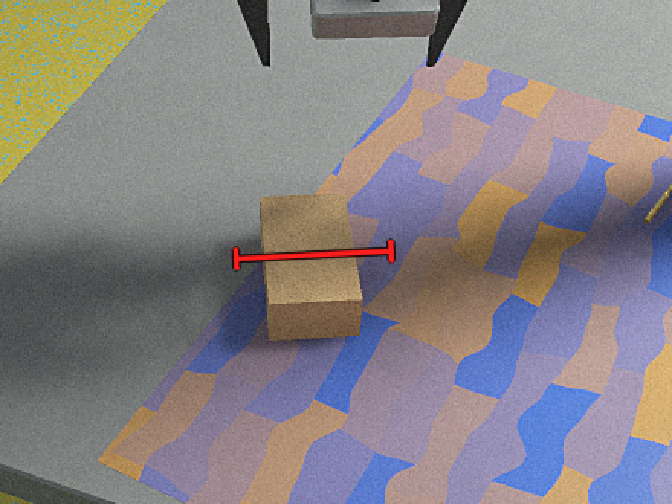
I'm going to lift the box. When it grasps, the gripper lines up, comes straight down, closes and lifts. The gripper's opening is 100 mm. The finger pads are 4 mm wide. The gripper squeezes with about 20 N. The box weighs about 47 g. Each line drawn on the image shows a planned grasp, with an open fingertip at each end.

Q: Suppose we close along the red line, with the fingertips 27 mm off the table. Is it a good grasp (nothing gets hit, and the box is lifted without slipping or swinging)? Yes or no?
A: Yes
